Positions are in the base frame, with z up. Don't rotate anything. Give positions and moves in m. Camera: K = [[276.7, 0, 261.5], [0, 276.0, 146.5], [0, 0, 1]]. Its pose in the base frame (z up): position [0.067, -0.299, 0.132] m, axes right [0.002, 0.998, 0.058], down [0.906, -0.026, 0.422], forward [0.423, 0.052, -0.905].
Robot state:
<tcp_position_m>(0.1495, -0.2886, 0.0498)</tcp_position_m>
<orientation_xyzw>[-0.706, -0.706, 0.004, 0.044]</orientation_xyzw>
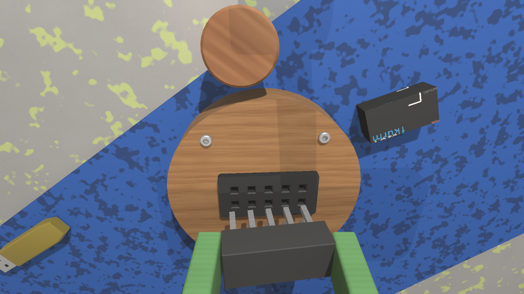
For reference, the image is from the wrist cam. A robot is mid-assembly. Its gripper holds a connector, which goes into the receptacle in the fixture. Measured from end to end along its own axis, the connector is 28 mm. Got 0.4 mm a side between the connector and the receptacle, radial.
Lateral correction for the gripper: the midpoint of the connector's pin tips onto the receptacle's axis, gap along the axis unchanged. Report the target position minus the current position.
(-0.0056, 0.0009, 0.0000)
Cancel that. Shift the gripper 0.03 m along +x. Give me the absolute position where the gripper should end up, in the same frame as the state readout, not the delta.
(0.1795, -0.2886, 0.0498)
